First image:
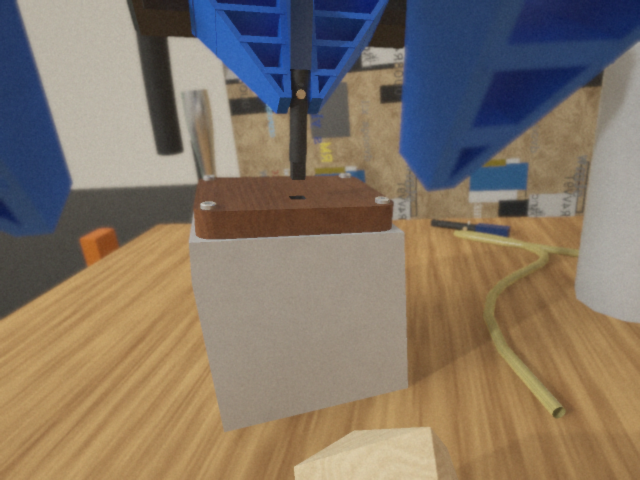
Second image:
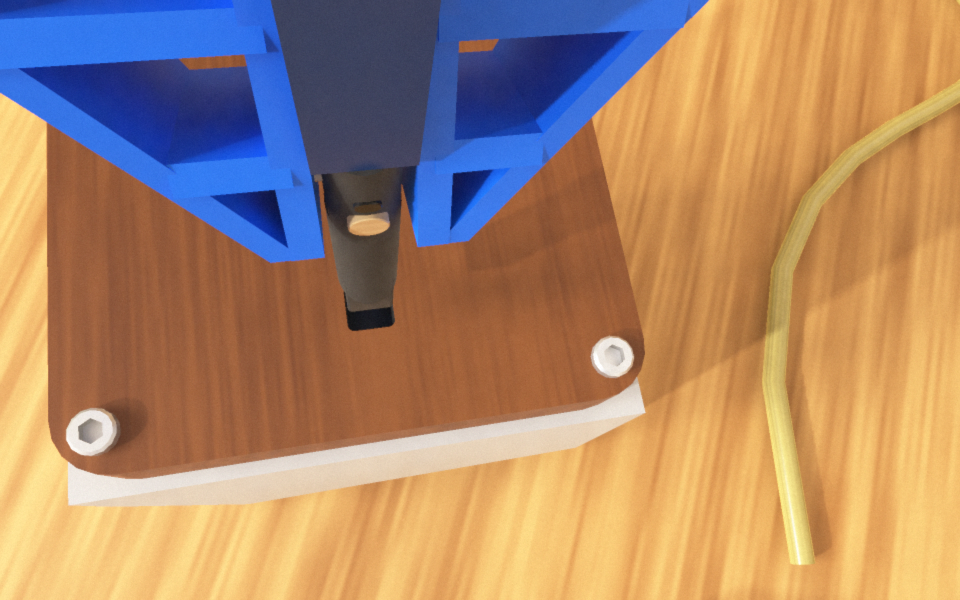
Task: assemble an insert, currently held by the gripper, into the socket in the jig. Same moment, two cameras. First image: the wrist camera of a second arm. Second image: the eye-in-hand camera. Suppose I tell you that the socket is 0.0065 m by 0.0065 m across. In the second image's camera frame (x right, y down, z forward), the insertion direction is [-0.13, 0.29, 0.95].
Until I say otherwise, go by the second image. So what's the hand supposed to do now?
It's lined up and straight, so push it straight in.
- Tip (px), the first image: (297, 178)
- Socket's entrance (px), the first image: (297, 197)
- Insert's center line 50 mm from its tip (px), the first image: (299, 44)
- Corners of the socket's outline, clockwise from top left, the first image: (288, 195), (303, 195), (306, 199), (291, 199)
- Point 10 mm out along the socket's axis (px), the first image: (297, 173)
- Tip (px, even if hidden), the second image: (368, 289)
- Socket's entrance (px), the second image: (369, 306)
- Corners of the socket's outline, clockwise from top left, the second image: (342, 287), (389, 281), (395, 325), (348, 332)
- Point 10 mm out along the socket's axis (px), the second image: (367, 283)
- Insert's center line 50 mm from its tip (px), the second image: (353, 39)
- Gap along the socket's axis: 7.8 mm
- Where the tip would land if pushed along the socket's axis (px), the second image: (369, 306)
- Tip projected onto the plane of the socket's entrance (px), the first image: (297, 197)
